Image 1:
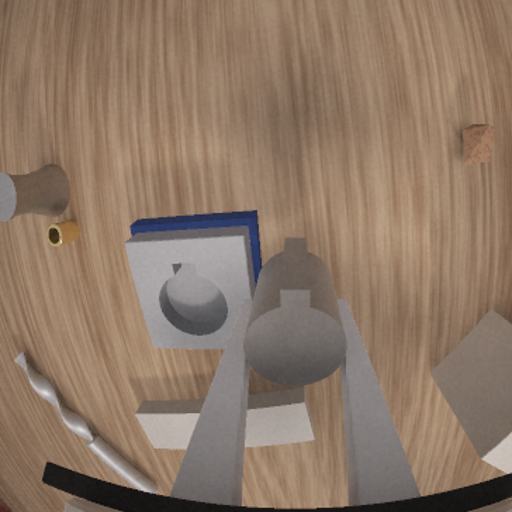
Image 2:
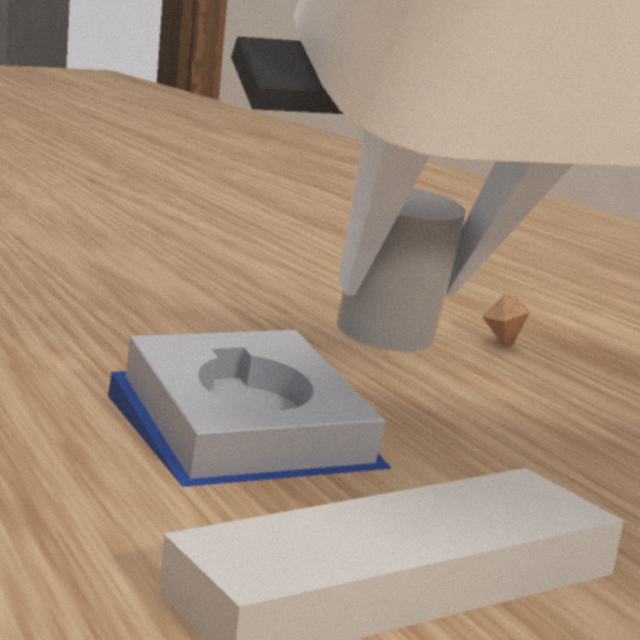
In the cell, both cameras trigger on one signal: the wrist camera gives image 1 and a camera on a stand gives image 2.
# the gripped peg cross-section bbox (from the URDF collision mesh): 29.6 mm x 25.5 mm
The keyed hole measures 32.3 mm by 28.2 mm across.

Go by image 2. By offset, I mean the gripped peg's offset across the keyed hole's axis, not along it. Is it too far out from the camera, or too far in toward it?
Too far out from the camera, 30.7 mm.
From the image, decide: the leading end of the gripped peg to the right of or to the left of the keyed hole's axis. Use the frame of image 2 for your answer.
Right
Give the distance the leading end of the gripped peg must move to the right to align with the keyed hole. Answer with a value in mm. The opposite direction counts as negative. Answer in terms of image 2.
-29.0
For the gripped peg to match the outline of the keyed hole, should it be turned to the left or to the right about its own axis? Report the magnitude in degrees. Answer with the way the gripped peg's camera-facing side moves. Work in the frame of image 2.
Right, 4°
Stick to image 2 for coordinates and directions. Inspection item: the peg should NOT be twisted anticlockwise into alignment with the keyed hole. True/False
False
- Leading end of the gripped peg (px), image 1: (295, 284)
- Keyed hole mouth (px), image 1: (192, 306)
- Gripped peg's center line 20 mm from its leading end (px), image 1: (295, 316)
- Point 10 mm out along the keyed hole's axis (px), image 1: (185, 319)
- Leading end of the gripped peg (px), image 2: (385, 329)
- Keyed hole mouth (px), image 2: (255, 381)
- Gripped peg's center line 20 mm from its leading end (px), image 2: (401, 258)
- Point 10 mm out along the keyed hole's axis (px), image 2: (262, 344)
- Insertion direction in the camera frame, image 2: [-0.11, 0.91, 0.41]
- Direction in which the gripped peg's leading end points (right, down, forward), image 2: [-0.11, 0.91, 0.41]
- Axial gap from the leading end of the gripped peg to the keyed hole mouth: 7.0 mm
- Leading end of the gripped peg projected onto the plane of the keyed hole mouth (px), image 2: (379, 353)
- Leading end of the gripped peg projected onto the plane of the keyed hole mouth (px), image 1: (295, 275)
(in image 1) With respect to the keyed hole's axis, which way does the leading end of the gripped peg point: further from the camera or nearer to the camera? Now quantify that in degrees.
0°
